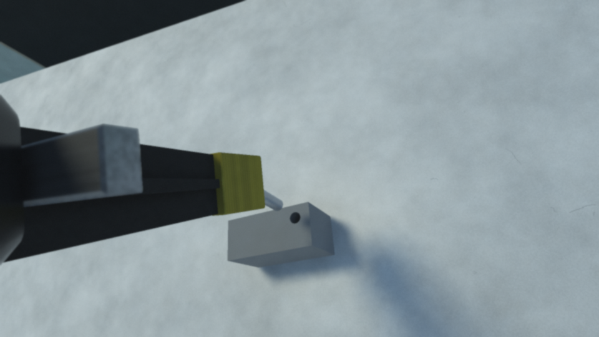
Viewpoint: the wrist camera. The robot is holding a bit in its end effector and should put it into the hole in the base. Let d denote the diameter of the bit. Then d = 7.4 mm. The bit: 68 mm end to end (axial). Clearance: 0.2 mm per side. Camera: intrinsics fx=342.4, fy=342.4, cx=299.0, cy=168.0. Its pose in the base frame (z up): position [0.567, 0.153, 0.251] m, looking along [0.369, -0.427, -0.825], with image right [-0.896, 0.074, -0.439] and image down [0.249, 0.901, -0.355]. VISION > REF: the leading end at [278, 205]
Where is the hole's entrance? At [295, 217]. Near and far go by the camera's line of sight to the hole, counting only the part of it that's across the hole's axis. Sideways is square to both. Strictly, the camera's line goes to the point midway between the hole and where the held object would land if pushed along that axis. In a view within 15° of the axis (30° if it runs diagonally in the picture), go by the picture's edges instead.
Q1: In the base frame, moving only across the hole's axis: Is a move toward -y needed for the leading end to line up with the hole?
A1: no
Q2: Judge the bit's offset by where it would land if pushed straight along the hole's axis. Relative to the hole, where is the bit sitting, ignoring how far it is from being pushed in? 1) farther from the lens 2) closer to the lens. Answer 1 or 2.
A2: 1
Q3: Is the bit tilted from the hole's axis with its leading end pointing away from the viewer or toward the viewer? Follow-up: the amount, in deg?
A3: 2° away
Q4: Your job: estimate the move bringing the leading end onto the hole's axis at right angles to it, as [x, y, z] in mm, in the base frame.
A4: [-0.3, 2.6, 0.0]
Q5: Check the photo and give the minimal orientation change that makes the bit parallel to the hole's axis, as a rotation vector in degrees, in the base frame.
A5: [1, 2, 0]
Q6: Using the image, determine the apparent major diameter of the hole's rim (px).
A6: 12
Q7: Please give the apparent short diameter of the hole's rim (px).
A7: 10
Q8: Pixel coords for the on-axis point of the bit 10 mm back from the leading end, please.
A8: [270, 200]
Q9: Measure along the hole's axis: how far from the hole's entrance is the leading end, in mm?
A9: 22.0 mm
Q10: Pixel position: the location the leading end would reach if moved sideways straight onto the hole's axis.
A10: [278, 209]
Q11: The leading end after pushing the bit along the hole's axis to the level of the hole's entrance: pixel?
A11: [294, 214]
